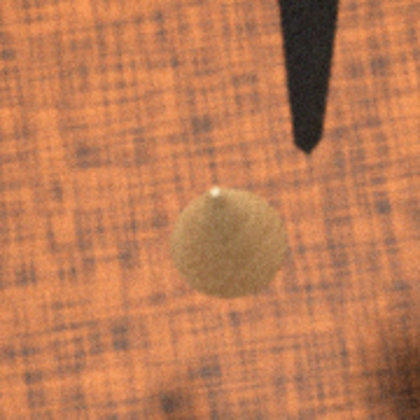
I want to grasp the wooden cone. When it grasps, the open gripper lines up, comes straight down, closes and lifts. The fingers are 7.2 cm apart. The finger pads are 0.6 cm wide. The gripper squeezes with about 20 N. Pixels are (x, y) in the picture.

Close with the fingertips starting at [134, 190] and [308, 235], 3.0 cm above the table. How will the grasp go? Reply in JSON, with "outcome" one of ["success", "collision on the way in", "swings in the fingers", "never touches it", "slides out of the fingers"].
{"outcome": "success"}
